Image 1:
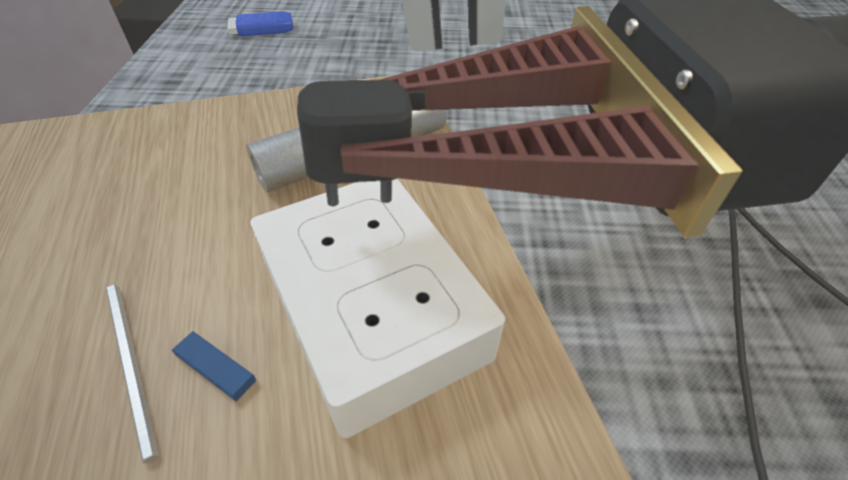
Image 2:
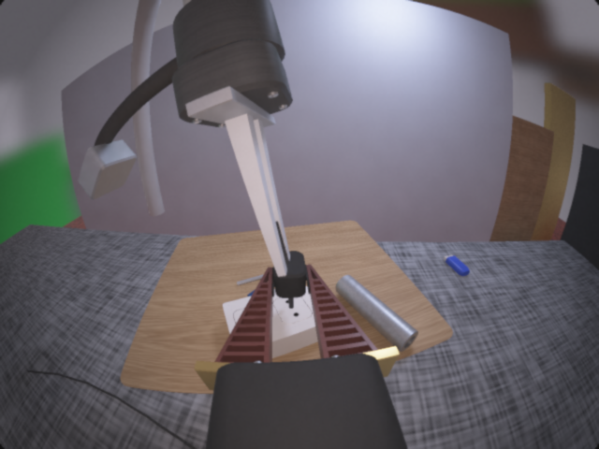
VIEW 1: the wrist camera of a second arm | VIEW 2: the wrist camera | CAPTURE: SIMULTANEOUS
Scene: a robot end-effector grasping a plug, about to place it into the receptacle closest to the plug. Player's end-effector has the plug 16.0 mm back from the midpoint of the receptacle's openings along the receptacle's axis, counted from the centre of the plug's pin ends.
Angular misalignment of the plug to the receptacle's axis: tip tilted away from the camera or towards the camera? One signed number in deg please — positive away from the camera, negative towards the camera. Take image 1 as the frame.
-1
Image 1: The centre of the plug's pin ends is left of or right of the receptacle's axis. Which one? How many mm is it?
4.8 mm right
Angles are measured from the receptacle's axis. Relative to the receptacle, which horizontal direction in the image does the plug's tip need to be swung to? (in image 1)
Right
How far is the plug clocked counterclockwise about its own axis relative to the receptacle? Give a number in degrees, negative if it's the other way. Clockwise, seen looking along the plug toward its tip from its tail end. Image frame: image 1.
-20
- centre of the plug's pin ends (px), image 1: (360, 202)
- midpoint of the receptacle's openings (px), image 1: (351, 232)
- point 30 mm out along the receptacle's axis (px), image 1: (342, 172)
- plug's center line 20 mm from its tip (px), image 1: (357, 156)
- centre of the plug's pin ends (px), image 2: (290, 299)
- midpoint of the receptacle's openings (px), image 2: (292, 308)
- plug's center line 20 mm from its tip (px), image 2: (290, 282)
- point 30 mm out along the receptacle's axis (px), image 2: (290, 283)
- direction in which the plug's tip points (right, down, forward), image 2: [0.00, 0.88, 0.47]
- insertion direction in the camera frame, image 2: [0.03, 0.91, 0.42]
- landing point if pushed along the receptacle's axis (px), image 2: (291, 311)
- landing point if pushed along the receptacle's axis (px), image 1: (363, 232)
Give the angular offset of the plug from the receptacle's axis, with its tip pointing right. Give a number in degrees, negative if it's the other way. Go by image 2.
-2
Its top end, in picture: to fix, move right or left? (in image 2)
left
